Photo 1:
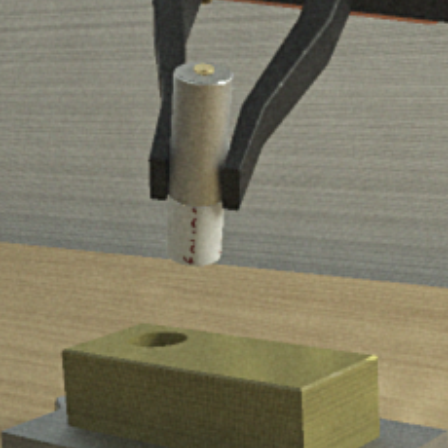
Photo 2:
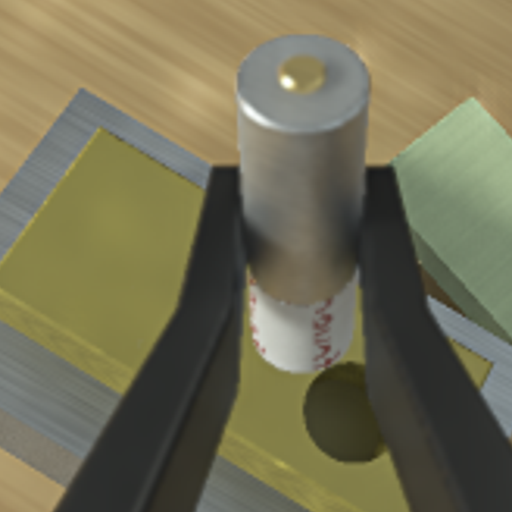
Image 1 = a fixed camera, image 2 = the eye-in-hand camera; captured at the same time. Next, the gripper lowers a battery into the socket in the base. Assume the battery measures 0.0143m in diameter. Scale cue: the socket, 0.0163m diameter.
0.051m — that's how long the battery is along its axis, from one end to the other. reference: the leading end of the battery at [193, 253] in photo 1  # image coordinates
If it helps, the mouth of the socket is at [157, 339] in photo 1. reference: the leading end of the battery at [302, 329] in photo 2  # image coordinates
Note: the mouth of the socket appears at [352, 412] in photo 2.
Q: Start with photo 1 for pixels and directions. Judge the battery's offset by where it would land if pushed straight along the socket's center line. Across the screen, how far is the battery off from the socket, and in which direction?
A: 10.8 mm to the right
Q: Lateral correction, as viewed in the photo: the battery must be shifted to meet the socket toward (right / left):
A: Left
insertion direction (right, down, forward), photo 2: [-0.17, 0.36, 0.92]
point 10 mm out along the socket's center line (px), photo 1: [155, 303]
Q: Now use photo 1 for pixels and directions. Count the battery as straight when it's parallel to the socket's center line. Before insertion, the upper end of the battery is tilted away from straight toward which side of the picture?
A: Right
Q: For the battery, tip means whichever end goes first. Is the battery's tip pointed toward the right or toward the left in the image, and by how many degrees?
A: Toward the left, 6°
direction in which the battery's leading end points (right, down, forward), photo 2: [0.00, 0.63, 0.78]
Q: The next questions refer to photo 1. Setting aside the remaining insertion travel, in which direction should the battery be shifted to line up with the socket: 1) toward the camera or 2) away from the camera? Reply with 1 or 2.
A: 2
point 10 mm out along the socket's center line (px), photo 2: [366, 400]
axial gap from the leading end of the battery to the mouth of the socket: 24.7 mm
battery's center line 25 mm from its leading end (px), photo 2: [302, 222]
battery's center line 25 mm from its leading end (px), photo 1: [198, 166]
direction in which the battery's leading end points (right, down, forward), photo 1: [-0.06, 0.85, 0.53]
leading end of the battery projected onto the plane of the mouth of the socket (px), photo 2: [277, 366]
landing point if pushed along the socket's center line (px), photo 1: [198, 345]
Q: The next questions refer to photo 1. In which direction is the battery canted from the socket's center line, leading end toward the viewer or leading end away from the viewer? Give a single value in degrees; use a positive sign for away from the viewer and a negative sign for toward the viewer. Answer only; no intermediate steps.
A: 19
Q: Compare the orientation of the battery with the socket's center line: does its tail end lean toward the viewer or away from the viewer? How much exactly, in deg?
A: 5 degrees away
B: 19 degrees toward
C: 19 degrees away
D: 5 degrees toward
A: B
